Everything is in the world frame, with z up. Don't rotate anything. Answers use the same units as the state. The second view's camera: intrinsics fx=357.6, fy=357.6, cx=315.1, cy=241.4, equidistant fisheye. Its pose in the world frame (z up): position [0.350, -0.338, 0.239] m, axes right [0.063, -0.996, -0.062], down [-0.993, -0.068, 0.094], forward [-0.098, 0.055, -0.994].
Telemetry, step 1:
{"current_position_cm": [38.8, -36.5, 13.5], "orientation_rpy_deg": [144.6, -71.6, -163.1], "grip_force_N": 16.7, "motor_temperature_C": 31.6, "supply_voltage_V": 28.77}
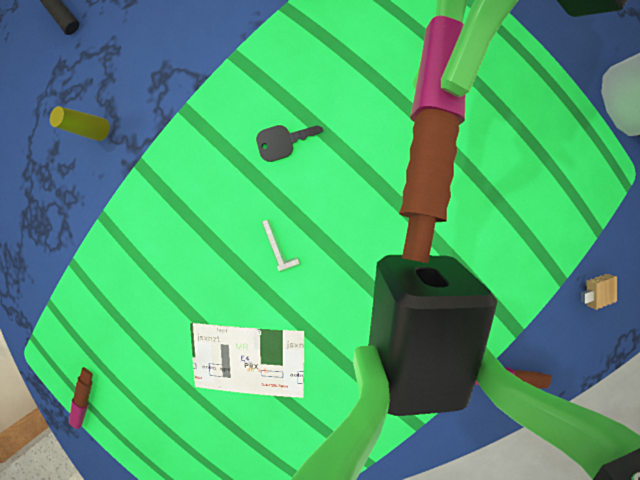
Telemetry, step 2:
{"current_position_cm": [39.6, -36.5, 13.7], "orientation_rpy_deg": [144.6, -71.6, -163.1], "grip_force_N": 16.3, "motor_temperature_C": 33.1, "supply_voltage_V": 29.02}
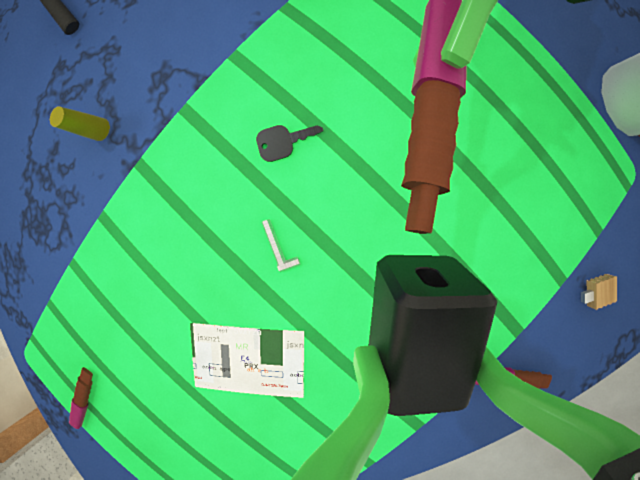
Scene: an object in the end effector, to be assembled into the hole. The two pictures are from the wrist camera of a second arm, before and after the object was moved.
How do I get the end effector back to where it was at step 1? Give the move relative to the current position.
[-0.8, 0.0, -0.2]

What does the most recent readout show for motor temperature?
33.1 C
